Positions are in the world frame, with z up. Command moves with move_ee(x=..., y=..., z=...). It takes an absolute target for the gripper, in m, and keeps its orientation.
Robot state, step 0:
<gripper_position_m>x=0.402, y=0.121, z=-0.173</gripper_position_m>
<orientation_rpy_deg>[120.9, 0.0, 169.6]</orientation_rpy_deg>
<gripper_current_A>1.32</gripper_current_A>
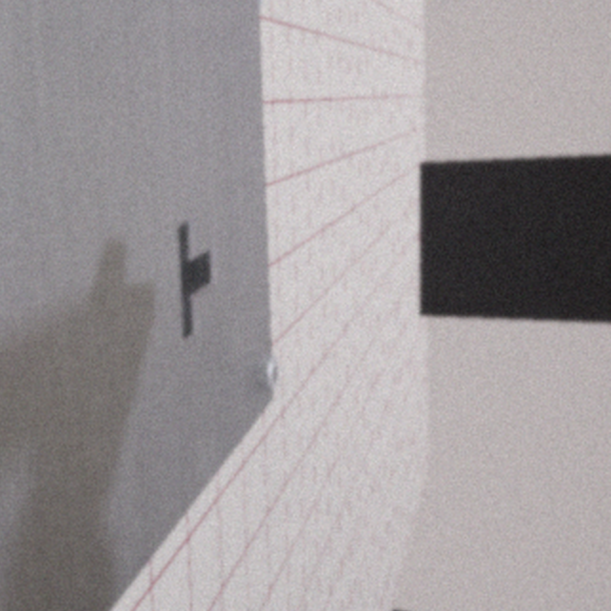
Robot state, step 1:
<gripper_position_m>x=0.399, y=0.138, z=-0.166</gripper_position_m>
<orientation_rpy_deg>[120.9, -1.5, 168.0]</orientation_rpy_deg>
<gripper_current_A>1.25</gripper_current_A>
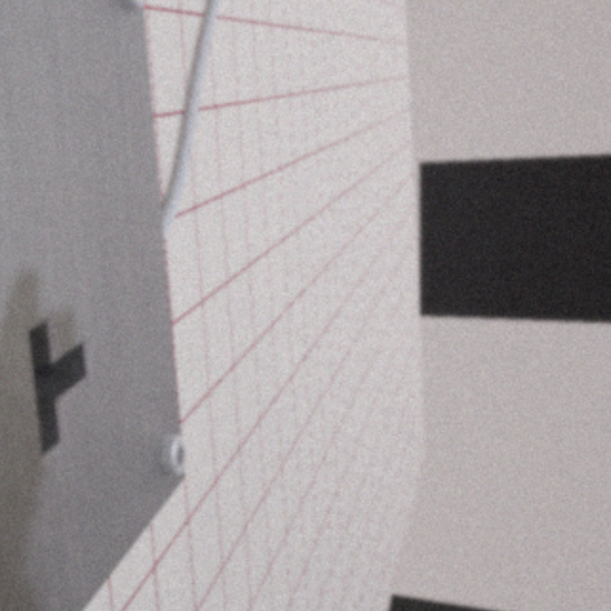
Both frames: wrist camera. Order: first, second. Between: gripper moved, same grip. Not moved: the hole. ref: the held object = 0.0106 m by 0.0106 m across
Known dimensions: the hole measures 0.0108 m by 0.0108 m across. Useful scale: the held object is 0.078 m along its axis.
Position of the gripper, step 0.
x=0.402, y=0.121, z=-0.173
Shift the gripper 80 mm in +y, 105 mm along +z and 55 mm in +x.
move_ee(x=0.454, y=0.218, z=-0.061)
